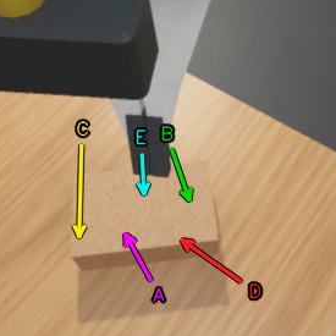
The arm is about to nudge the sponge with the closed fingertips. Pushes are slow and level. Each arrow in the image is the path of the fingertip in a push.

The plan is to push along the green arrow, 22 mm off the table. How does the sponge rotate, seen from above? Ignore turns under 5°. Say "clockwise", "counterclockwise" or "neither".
clockwise
